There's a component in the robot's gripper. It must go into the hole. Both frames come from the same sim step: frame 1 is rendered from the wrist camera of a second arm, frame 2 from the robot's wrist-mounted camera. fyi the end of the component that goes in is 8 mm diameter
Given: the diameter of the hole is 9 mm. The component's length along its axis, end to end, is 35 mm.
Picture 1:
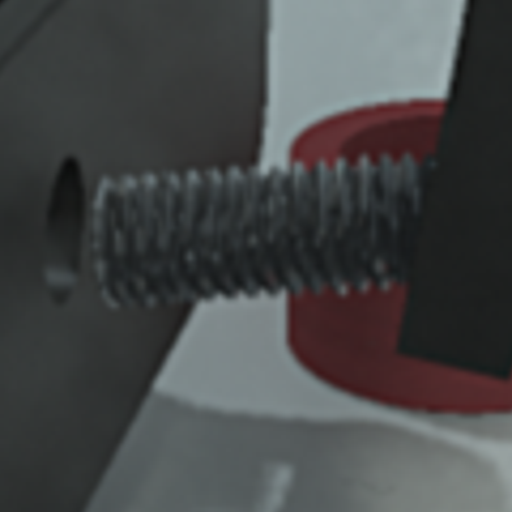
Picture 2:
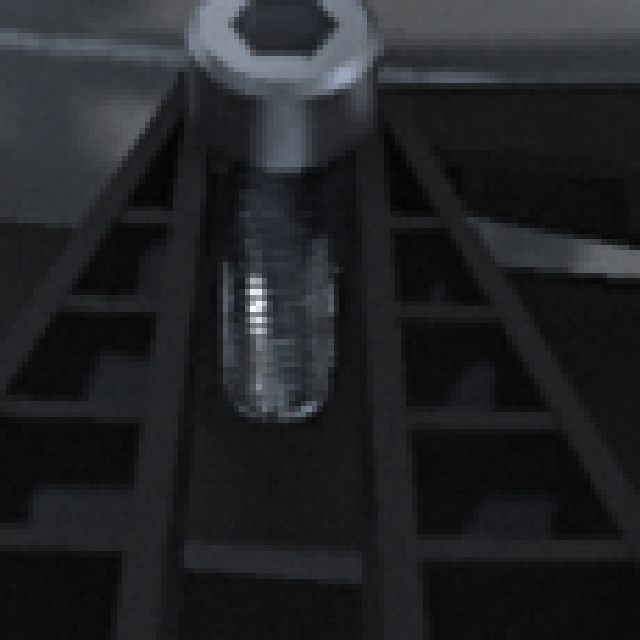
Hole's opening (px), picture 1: [65, 230]
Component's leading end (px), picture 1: [106, 243]
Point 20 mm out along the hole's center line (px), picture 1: [398, 261]
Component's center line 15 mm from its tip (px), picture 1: [357, 225]
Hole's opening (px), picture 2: [260, 411]
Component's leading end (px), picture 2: [275, 383]
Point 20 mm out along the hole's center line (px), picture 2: [281, 195]
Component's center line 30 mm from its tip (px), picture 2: [282, 79]
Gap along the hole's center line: 3 mm
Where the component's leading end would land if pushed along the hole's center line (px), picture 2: [272, 411]
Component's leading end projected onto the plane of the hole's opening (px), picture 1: [61, 239]

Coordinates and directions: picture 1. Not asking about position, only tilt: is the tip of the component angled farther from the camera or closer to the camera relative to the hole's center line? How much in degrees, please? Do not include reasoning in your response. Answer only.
Farther, 0.6 degrees

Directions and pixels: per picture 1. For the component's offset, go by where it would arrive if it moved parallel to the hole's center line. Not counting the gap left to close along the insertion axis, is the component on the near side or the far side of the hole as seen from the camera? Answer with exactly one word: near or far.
near

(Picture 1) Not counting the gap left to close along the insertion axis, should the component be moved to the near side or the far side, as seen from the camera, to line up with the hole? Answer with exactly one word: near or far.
far

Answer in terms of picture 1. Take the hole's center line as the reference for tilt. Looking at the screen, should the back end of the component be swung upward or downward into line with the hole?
downward
